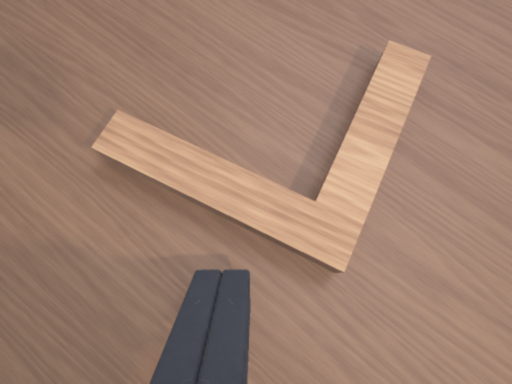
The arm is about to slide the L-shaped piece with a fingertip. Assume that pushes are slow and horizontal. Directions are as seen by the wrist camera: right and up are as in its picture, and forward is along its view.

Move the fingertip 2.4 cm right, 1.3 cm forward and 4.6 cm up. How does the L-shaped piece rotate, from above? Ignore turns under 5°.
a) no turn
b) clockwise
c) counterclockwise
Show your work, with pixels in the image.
The push goes from [223, 289] to [268, 198].
In the image, it goes mostly up.
The center of mass is at [289, 163].
The push's line passes through the center of mass.
Pushing up, through the center of mass, slides it with almost no turn.
Answer: a
